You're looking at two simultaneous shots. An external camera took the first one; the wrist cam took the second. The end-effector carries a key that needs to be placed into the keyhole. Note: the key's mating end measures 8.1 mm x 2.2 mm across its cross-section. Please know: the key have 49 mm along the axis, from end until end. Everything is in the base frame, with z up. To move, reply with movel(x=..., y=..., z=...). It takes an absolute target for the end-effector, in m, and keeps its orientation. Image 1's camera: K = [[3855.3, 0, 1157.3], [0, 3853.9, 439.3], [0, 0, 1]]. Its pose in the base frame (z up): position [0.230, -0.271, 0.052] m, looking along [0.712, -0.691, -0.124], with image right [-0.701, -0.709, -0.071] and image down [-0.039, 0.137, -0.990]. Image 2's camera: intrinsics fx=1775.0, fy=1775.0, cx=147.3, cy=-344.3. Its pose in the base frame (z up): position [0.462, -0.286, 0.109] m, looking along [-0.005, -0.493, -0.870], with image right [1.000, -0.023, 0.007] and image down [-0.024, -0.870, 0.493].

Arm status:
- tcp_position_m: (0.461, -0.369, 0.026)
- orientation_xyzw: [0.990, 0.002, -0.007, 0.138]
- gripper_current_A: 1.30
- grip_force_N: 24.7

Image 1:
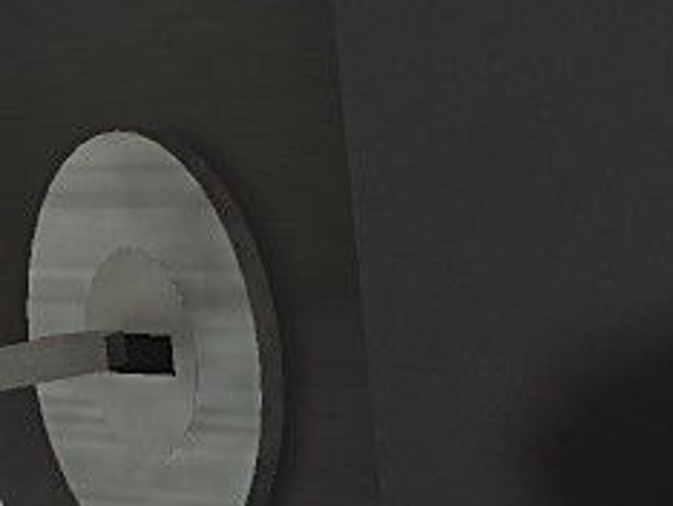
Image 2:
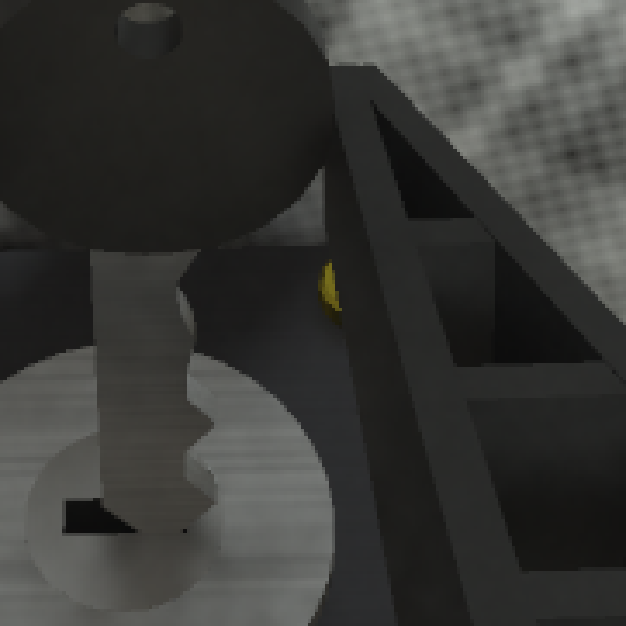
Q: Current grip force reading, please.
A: 24.7 N
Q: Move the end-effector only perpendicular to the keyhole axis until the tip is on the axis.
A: movel(x=0.458, y=-0.369, z=0.025)
